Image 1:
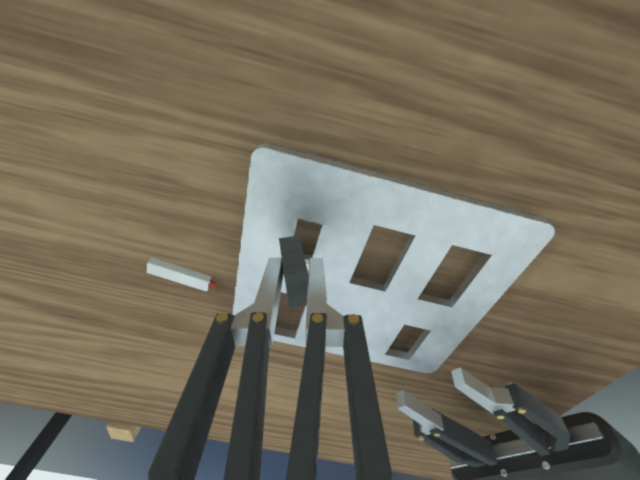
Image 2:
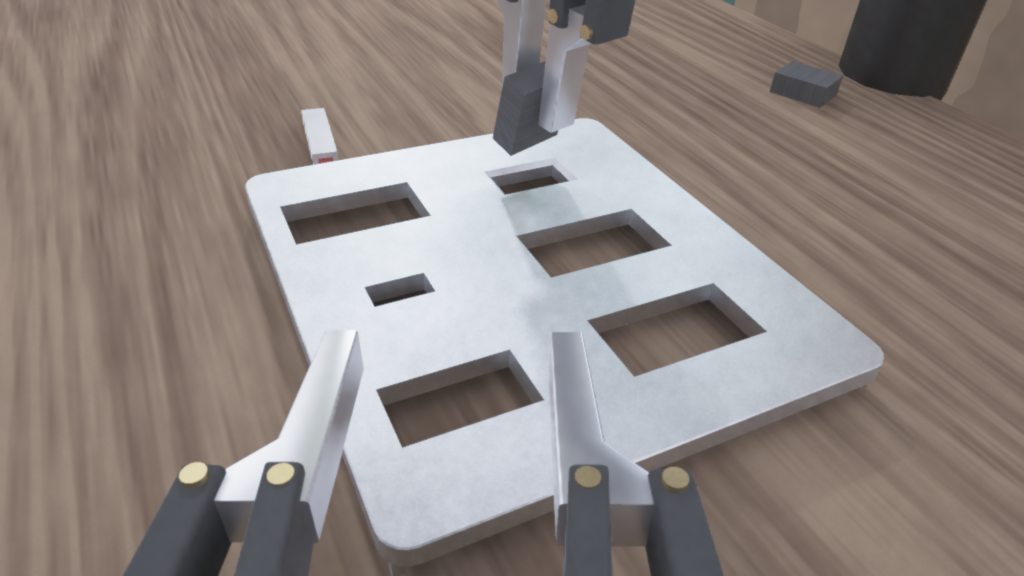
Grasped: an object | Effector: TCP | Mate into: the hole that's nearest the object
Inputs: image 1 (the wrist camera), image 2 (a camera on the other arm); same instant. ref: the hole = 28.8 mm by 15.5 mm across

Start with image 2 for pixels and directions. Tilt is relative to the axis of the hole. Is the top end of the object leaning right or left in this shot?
Right.
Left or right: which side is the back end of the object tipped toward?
Right
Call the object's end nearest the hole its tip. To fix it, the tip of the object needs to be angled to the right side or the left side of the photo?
It needs to be angled to the right side.
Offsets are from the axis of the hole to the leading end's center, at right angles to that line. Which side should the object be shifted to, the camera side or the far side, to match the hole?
The camera side, 6.1 mm.
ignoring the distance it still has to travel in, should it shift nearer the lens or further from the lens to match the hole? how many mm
nearer the lens, 6.1 mm
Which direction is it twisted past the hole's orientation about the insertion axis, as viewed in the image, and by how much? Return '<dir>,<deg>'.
counterclockwise,16
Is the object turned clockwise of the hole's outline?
No.
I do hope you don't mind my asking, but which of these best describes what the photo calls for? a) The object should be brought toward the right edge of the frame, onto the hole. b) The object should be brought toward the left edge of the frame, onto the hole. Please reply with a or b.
a
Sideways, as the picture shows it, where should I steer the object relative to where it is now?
Further right
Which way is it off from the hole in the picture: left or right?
Left
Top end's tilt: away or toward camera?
toward
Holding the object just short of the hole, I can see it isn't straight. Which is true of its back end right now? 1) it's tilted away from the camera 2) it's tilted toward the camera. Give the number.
2
